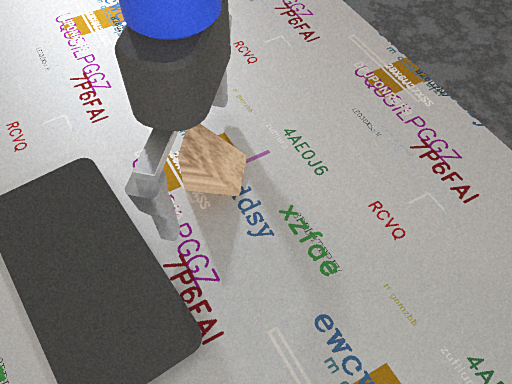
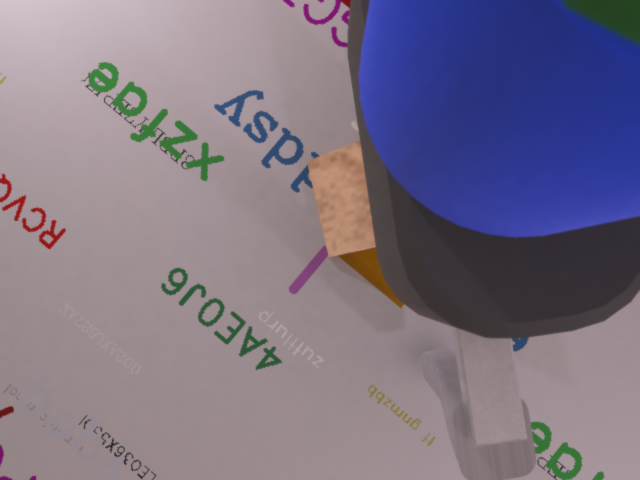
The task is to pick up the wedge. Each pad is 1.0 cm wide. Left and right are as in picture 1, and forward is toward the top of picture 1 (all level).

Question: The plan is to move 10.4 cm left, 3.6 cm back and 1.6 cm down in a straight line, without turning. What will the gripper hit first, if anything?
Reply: The phone
